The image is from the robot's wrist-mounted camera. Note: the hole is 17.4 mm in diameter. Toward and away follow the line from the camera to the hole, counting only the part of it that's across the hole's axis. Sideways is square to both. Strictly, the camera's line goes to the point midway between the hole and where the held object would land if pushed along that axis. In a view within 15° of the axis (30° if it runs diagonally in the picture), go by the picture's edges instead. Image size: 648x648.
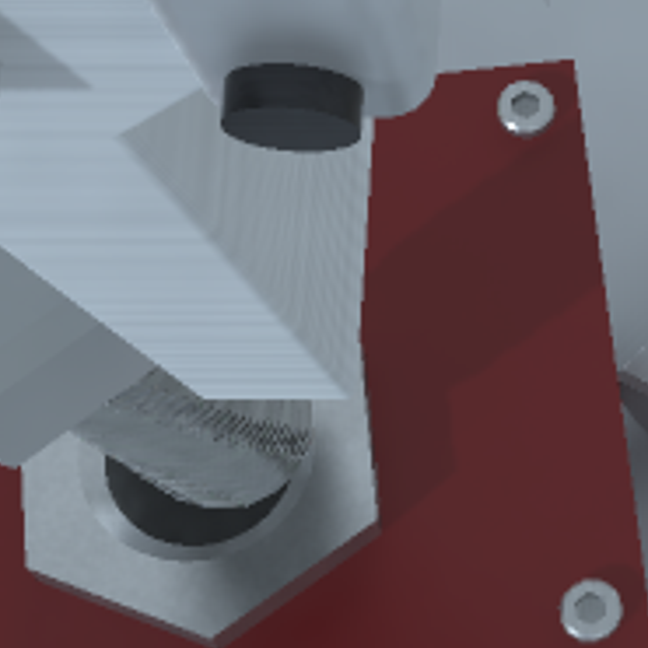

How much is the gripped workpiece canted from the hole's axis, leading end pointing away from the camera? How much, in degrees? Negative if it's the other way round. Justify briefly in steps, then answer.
Leading end at (227, 424)
30 mm back along its center line: (160, 367)
If it were straight, that would be at (166, 304)
The difference has a component of 51.7 px nearer to the camera
At about 11.77 px/mm, that's 51.7 / 11.77 = 4.4 mm
Its rear end leans asin(4.4 / 30) = 8° that way, so its leading end points further from the camera
Answer: 8
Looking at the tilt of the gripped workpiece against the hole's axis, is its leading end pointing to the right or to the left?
Right
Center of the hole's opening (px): (197, 450)
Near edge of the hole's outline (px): (238, 528)
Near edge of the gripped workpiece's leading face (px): (265, 492)
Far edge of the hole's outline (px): (156, 373)
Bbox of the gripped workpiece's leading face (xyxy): [144, 345, 308, 503]
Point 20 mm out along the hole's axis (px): (157, 378)
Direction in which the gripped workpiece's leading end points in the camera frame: [-0.11, 0.21, 0.97]
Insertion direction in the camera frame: [-0.11, 0.37, 0.92]
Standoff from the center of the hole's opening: 6.8 mm
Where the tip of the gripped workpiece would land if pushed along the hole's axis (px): (238, 447)
